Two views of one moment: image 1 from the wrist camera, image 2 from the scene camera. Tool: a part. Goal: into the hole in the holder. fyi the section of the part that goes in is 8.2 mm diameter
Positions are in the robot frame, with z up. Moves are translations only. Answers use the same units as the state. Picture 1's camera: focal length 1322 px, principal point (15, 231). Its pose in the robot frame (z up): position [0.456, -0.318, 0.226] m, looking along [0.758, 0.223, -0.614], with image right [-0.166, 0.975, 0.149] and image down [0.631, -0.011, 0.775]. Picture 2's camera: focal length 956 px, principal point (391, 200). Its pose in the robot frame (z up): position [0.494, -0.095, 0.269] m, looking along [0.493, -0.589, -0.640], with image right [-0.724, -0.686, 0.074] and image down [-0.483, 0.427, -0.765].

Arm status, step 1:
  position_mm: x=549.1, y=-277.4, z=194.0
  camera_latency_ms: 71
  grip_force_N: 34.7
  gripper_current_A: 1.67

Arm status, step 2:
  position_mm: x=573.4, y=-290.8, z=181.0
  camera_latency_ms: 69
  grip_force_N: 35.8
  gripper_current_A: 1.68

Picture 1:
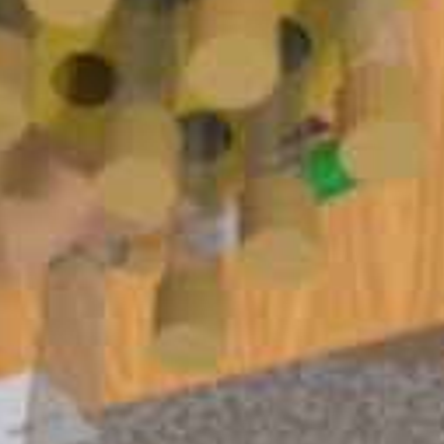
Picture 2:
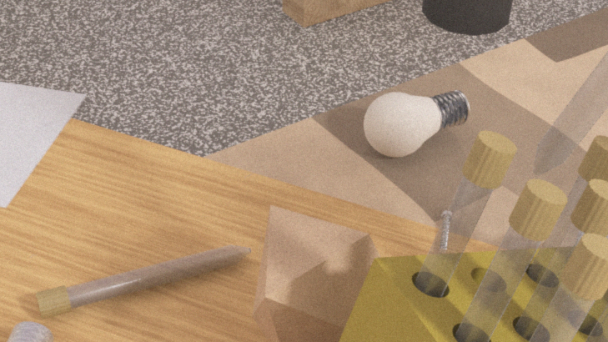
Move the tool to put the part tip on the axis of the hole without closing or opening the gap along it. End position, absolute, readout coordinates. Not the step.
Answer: x=572.7, y=-293.1, z=180.2
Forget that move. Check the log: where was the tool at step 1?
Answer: x=549.1, y=-277.4, z=194.0
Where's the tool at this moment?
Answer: x=573.4, y=-290.8, z=181.0
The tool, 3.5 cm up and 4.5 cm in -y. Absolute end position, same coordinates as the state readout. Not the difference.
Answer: x=573.4, y=-335.8, z=216.0
